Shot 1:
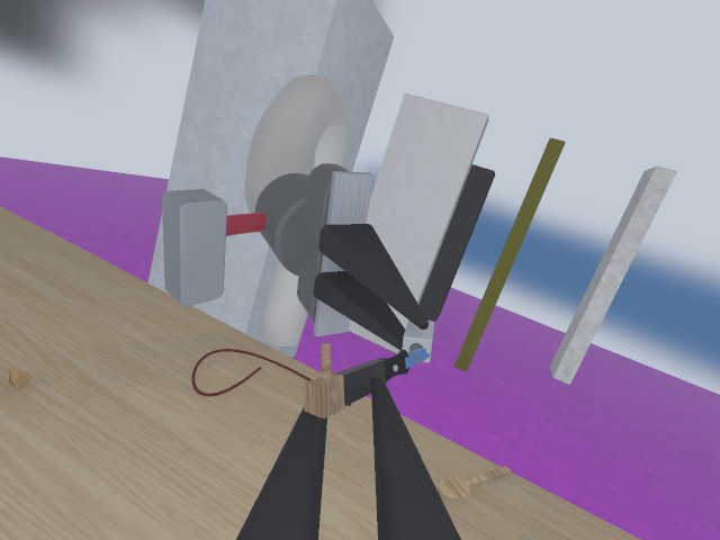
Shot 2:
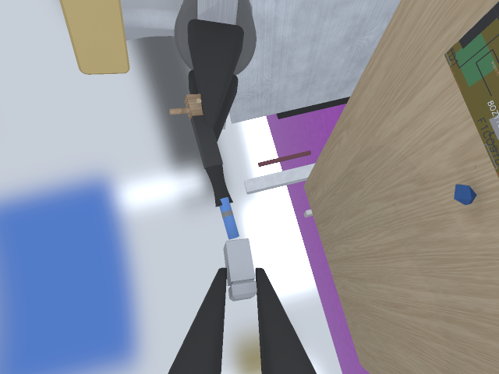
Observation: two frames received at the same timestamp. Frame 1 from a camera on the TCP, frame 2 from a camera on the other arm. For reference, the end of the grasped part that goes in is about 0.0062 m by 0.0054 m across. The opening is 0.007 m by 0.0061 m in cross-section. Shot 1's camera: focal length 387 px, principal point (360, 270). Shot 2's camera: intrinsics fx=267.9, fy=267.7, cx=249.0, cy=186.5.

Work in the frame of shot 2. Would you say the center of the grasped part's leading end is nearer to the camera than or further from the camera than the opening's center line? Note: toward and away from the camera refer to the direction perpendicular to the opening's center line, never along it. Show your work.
Shot 2: leading end at (234, 237), opening at (235, 243)
Shot 1: leading end at (421, 354), opening at (416, 350)
Let g be the gap along the axis, d the offset away from shot 2's camera, and s the offset to the right in shot 2
s ≈ -0.3 mm
In shot 2 it looks 2.6 mm out along the axis: 0.97 g - 0.26 d = 2.6
In shot 1 it looks 2.4 mm across the axis (right is positive): 1.0 d - 0.07 s = 2.4
Solving: g = 3.3 mm, d = 2.4 mm
Final answer: further

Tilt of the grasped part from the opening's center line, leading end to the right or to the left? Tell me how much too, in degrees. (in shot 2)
right, 8°

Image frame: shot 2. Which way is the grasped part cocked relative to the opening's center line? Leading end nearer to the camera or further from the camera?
further
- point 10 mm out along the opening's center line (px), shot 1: (414, 360)
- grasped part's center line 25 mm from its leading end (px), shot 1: (394, 366)
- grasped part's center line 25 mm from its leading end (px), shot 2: (219, 187)
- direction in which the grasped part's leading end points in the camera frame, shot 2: [0.28, 0.96, -0.07]
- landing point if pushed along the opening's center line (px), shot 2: (235, 244)
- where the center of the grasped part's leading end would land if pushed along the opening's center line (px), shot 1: (422, 351)
